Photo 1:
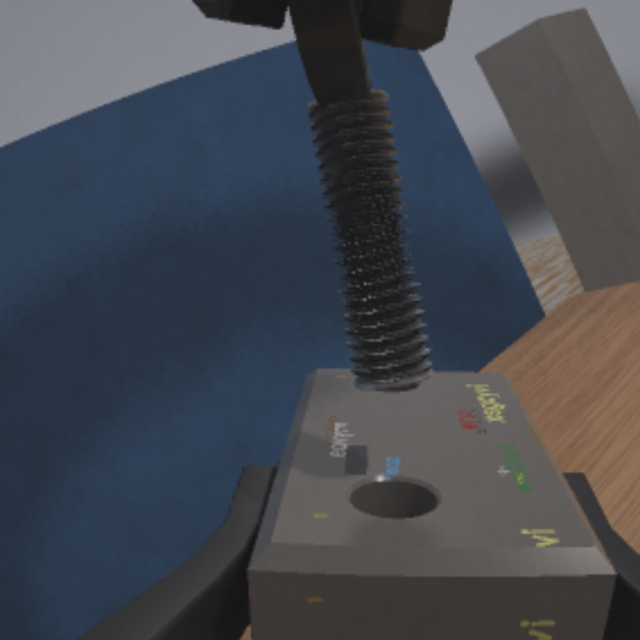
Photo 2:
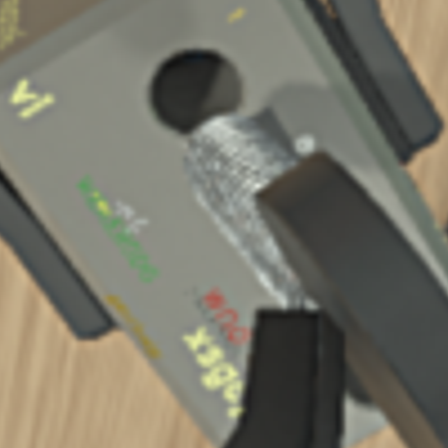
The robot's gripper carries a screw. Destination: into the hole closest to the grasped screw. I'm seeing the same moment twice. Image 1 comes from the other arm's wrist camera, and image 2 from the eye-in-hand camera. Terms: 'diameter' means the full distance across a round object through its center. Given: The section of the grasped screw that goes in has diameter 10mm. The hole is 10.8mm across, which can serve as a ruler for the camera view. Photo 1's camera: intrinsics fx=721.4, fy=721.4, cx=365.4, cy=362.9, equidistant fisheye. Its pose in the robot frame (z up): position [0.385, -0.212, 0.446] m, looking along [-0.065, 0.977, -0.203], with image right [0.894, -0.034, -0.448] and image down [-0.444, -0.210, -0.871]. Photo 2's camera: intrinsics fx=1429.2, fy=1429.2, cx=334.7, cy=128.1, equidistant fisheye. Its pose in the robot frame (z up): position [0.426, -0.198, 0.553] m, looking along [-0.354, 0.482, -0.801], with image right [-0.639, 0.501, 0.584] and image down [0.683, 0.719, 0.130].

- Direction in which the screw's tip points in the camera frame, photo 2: [-0.40, -0.37, 0.84]
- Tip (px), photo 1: (393, 380)
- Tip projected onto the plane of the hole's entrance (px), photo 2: (211, 107)
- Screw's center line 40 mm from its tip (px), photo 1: (338, 51)
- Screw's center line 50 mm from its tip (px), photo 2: (440, 404)
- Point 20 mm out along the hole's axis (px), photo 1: (400, 337)
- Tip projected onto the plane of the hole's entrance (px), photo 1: (389, 487)

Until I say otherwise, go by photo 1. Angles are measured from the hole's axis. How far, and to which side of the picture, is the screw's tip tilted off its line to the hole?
11° to the right

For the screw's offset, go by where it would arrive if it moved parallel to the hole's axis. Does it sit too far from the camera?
Yes.

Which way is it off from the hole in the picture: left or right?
Left
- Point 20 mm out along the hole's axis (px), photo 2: (214, 164)
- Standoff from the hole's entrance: 14.1 mm

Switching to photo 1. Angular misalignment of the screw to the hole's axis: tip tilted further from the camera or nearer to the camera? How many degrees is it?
Nearer, 7°

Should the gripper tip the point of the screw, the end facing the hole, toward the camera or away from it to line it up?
Away from it
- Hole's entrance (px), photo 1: (393, 495)
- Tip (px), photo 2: (224, 155)
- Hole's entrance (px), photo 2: (196, 93)
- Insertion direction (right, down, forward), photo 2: [-0.18, -0.38, 0.91]
